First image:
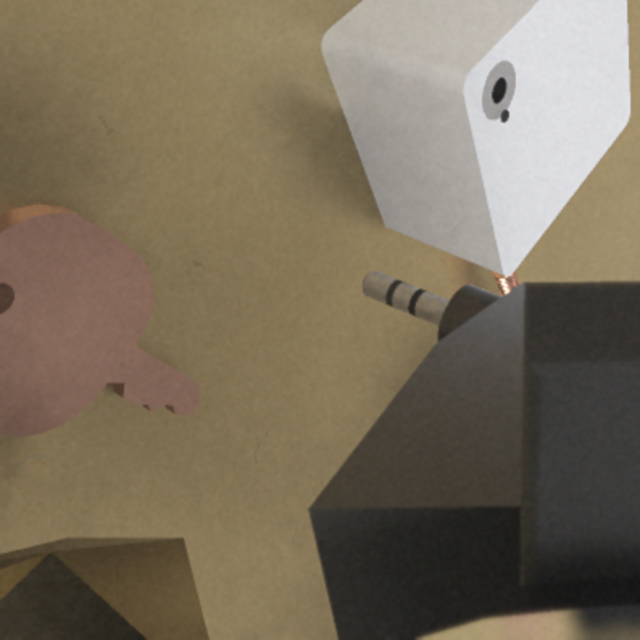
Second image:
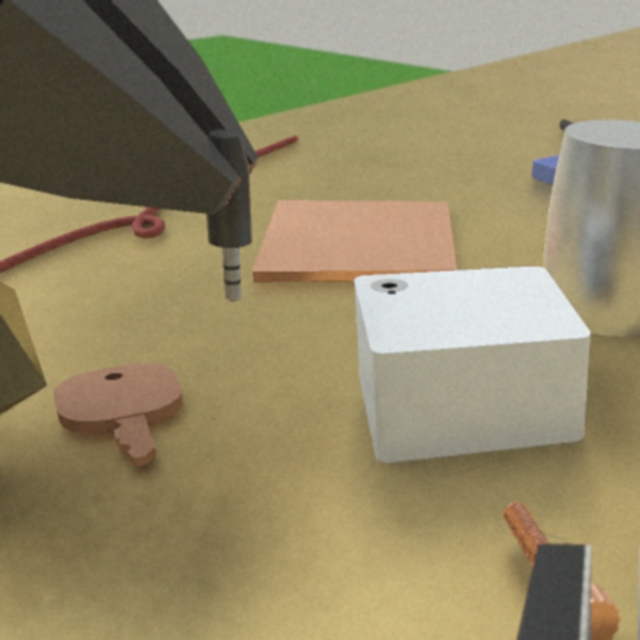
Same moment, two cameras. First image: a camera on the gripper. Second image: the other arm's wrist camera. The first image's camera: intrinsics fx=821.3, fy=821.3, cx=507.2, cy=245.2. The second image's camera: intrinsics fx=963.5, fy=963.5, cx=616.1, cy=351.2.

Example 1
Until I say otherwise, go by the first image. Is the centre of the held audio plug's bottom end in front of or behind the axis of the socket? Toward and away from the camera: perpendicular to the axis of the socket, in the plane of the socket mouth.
in front
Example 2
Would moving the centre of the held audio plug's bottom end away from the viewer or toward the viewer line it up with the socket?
away
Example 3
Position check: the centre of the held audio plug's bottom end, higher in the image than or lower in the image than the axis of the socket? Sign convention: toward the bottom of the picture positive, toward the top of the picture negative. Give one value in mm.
31.1
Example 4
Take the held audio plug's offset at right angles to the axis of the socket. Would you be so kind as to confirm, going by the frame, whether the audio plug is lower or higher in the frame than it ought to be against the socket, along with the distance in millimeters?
Lower, 31.1 mm
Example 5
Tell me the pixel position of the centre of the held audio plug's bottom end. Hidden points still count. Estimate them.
(367, 282)
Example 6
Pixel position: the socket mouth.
(499, 90)
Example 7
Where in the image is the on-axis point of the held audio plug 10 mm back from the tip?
(431, 308)
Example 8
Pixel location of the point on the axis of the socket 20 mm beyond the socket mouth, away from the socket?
(620, 125)
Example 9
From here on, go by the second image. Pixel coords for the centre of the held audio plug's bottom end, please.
(233, 299)
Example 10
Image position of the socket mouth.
(389, 285)
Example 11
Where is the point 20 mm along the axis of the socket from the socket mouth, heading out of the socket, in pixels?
(386, 205)
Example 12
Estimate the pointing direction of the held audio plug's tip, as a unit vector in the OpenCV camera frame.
[-0.13, 0.89, 0.44]
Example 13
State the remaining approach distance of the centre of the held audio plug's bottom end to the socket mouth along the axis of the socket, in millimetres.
1.1 mm
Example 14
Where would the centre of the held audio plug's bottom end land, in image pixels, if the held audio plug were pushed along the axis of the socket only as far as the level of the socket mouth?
(234, 304)
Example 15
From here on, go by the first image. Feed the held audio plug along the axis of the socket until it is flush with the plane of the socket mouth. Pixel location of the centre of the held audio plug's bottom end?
(361, 279)
